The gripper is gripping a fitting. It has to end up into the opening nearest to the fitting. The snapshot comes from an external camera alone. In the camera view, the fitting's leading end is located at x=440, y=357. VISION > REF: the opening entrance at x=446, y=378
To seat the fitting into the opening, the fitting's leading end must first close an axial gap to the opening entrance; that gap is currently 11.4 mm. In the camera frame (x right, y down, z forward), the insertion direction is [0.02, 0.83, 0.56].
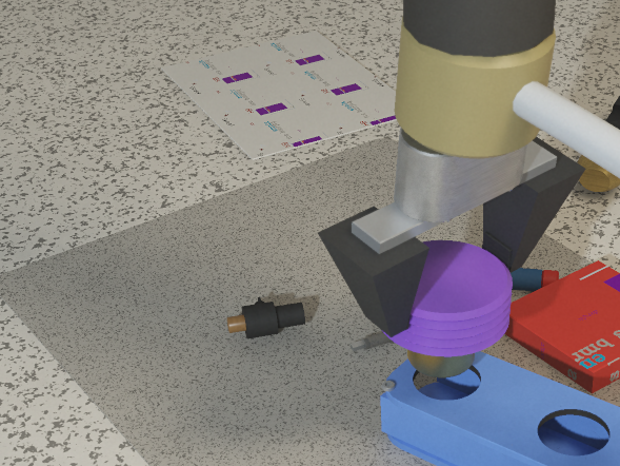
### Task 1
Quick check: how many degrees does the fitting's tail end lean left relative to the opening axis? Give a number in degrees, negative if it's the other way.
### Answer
-2.3
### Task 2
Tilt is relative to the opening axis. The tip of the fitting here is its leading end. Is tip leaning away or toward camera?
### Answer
away
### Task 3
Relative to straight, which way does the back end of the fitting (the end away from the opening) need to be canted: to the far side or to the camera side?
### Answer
Far side
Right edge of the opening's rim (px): x=481, y=378
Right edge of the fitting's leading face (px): x=472, y=358
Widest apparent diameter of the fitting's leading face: 64 px
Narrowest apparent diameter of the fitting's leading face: 40 px
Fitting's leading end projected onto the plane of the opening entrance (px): x=440, y=377
